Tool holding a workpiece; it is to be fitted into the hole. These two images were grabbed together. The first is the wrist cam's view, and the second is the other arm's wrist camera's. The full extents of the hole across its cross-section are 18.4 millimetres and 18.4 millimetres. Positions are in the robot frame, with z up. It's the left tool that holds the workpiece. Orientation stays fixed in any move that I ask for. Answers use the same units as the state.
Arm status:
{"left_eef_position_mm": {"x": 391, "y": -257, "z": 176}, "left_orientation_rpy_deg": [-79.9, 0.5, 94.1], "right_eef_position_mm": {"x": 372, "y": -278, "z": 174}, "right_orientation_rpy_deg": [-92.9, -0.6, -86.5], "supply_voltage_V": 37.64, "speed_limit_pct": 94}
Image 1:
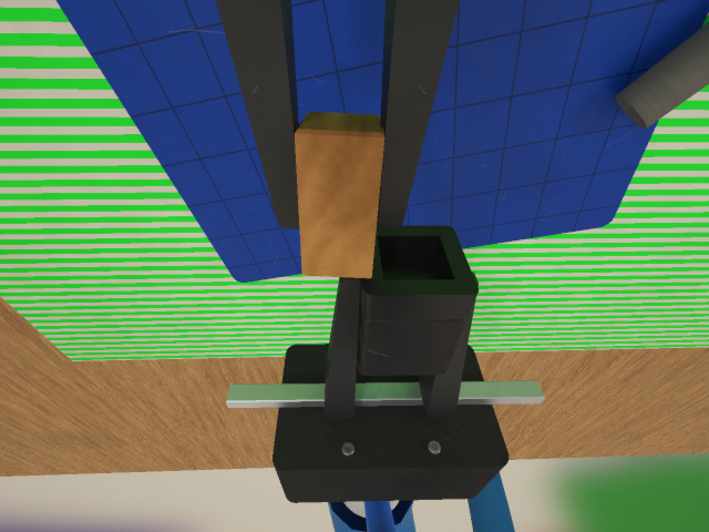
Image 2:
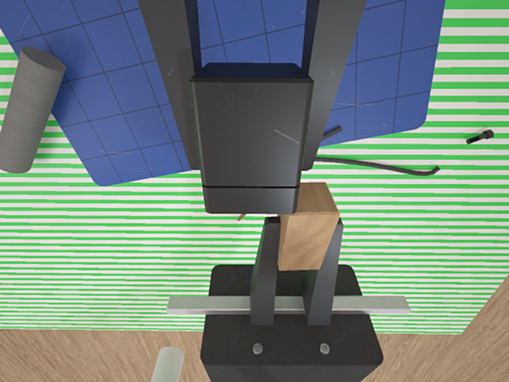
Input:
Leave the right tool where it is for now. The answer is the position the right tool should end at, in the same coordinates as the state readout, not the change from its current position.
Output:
{"x": 372, "y": -278, "z": 174}
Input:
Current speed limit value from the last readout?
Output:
94%
